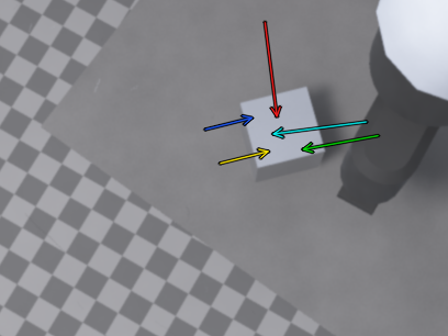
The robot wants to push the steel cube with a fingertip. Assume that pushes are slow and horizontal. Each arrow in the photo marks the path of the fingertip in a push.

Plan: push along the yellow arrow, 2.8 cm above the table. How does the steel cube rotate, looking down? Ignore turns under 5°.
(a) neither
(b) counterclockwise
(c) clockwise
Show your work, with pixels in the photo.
The push goes from (220, 163) to (268, 151).
In the photo, it goes mostly right.
The center of mass is at (280, 135). Projected to the push's height, it's at (281, 130).
The push's line passes below the center of mass.
Pushing right, below the center of mass, turns it counterclockwise.
Answer: b
